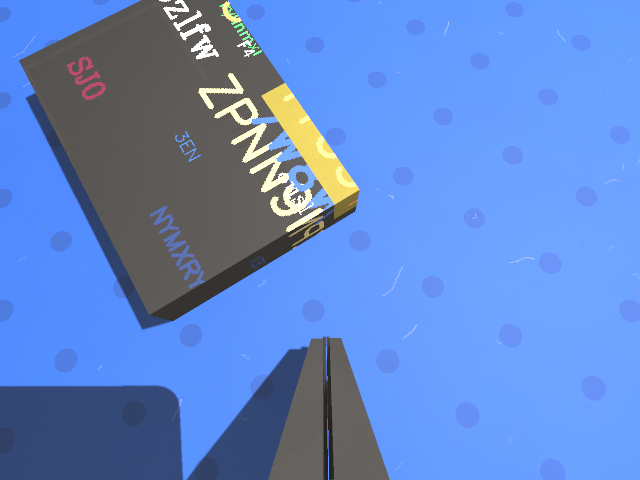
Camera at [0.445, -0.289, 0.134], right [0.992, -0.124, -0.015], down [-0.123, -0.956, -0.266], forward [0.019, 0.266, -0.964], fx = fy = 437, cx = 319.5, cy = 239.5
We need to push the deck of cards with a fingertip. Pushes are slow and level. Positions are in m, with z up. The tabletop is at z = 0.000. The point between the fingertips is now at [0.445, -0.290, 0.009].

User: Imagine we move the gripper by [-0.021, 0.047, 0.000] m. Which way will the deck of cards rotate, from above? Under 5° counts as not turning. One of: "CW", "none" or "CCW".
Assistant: none
